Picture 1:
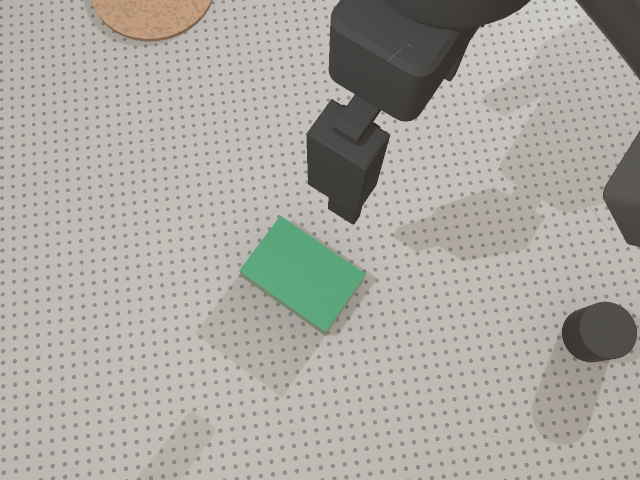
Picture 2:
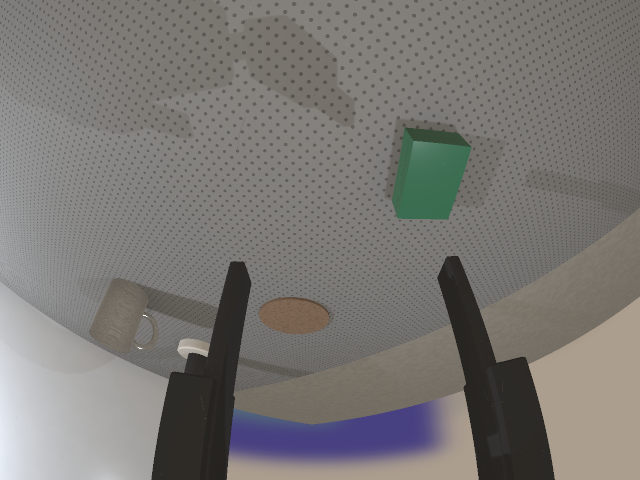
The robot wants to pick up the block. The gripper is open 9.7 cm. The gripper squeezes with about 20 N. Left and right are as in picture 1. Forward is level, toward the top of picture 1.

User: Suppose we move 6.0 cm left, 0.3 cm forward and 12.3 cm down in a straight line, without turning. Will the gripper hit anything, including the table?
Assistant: Yes.
